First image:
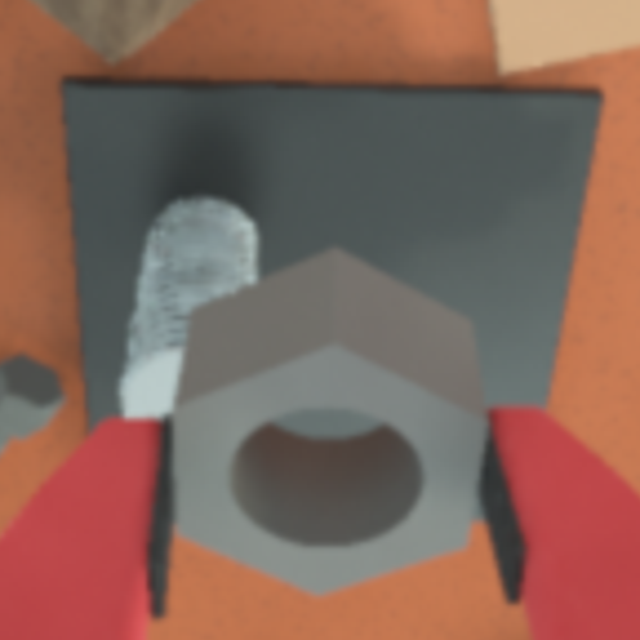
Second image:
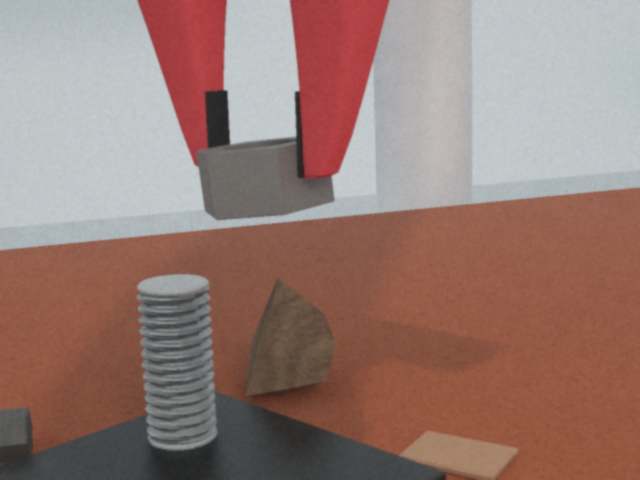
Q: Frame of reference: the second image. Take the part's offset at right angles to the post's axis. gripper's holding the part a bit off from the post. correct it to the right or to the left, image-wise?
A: to the left
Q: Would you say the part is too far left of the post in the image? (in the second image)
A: No
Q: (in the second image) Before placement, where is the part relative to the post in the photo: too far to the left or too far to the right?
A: It's too far to the right.
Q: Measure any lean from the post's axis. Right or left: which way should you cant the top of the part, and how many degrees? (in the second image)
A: Right, 5 degrees
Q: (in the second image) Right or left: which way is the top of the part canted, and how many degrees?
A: Left, 5 degrees
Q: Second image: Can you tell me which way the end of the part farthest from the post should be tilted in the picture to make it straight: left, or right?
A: Right
